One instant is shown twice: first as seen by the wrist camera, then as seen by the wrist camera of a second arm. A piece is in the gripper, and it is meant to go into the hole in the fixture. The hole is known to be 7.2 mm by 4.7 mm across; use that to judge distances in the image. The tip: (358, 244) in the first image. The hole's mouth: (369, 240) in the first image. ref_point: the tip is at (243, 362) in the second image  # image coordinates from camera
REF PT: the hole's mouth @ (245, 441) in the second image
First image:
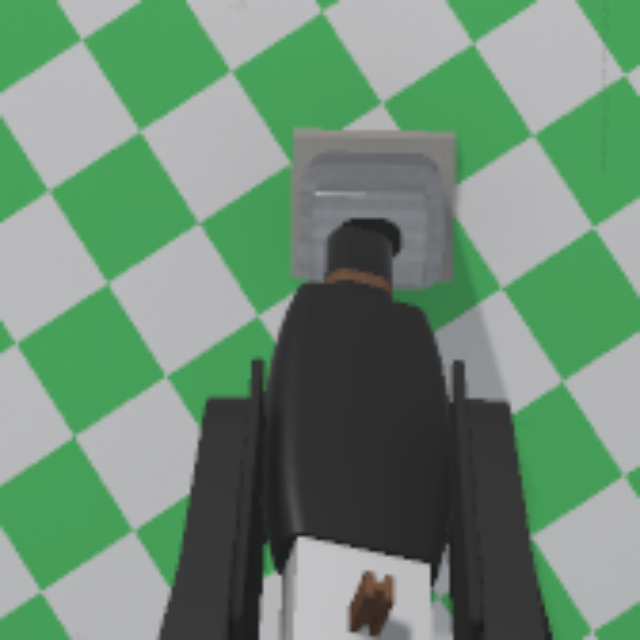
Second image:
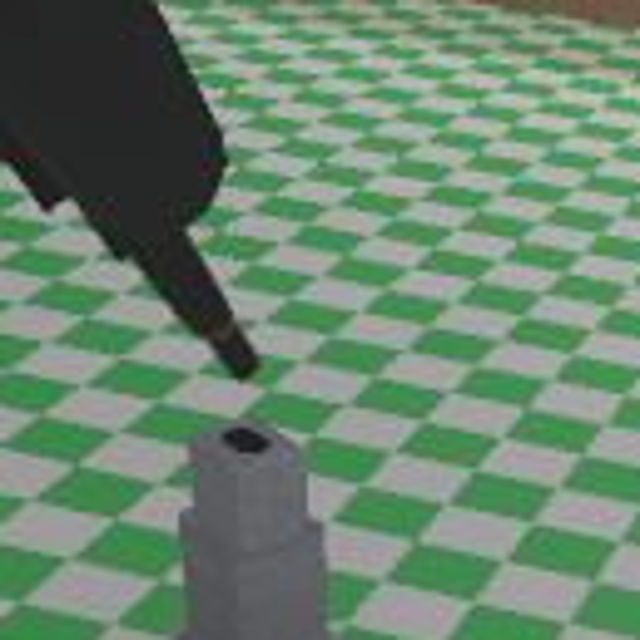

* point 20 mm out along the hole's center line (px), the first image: (365, 268)
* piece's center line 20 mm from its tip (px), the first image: (357, 381)
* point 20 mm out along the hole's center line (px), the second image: (236, 291)
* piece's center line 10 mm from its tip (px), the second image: (204, 306)
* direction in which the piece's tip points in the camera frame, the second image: [0.35, 0.56, 0.75]
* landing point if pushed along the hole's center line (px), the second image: (248, 436)
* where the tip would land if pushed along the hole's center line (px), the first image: (361, 232)

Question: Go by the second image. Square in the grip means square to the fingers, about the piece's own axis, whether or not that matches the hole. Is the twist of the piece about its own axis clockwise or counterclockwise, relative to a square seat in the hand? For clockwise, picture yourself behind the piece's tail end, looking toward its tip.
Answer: clockwise

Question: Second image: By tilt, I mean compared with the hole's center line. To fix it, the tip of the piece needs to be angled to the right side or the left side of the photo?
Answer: It needs to be angled to the left side.

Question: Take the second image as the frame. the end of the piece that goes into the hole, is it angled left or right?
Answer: right

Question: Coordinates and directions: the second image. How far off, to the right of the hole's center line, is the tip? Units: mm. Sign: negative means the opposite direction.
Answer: 0.3

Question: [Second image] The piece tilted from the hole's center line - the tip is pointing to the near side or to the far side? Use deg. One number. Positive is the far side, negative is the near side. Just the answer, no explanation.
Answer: 17

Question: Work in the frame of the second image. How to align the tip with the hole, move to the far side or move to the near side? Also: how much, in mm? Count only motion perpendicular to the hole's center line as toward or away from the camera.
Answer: 1.2 mm to the near side

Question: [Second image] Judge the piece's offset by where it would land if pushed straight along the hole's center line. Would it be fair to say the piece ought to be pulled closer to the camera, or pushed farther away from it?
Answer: pulled

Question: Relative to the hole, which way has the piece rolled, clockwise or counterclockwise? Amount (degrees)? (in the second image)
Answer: 16 degrees clockwise

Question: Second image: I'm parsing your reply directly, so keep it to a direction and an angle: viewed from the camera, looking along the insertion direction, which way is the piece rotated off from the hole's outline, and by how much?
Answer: clockwise 16°

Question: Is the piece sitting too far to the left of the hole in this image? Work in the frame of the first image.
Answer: Yes

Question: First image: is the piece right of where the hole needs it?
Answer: no

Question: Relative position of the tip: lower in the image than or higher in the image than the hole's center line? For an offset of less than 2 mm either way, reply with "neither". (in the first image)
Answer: neither
